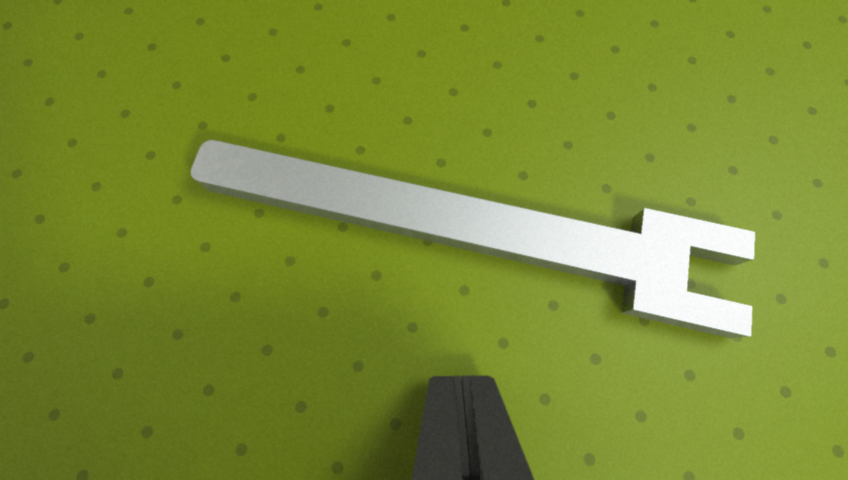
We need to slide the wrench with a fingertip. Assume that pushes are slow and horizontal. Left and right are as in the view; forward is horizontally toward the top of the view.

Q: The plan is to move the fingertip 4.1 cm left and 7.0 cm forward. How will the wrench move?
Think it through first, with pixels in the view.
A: The push goes from (460, 381) to (318, 139).
In the view, it goes mostly up.
The center of mass is at (487, 227).
The push's line passes left of the center of mass.
Pushing up, left of the center of mass, turns it clockwise.
Answer: It slides, and turns clockwise by about 15° (seen from above).
